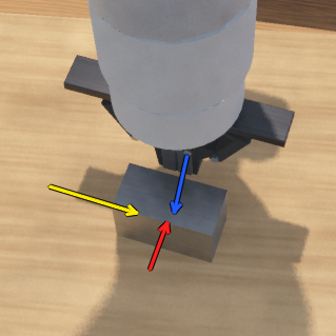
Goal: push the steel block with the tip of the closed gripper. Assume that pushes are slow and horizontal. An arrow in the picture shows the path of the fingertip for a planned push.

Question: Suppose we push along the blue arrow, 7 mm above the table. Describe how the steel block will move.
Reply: It slides along with almost no turn.

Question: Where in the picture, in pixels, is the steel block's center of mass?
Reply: (170, 213)

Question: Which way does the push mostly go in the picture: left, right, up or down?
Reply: down

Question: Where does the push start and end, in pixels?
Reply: From (187, 156) to (174, 211)
